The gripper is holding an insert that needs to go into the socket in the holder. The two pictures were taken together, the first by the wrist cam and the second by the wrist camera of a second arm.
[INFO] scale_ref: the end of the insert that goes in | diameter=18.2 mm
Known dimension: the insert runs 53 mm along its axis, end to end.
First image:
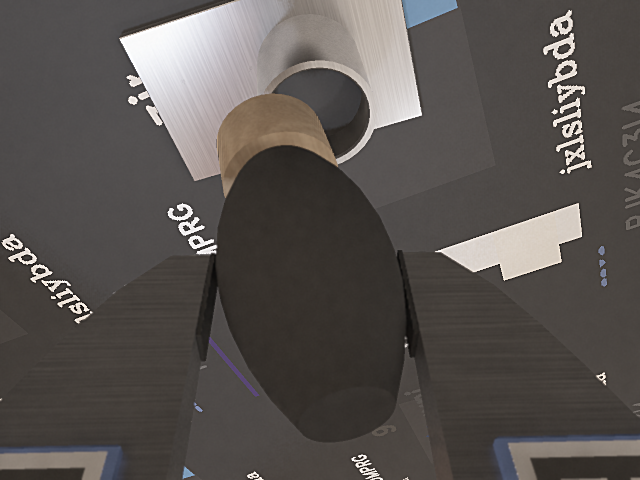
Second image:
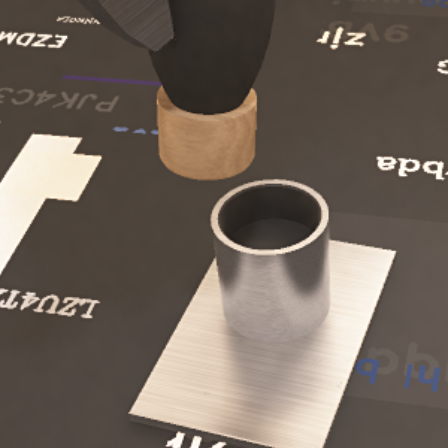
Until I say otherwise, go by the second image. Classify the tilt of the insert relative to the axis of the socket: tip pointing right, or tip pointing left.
Left
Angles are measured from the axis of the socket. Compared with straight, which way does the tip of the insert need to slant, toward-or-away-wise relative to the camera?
Away from the camera
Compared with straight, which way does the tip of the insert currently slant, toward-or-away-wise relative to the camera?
Toward the camera
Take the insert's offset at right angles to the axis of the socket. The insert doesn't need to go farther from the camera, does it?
Yes, it does.
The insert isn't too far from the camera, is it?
No, it isn't.
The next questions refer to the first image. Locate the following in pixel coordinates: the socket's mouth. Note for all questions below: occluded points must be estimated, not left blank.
(317, 118)
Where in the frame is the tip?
(269, 139)
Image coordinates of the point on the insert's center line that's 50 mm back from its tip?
(340, 390)
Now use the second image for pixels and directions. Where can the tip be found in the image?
(206, 155)
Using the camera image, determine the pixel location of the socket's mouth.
(269, 215)
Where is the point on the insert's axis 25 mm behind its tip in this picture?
(207, 28)
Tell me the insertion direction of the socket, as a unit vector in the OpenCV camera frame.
[0.06, 0.68, 0.73]
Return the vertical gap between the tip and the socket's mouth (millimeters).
18.7 mm
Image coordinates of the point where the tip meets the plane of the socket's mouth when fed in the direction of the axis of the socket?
(216, 231)
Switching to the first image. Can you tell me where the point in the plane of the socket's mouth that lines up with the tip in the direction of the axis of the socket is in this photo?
(268, 90)
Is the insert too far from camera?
No
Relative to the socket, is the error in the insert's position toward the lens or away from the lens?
Toward the lens
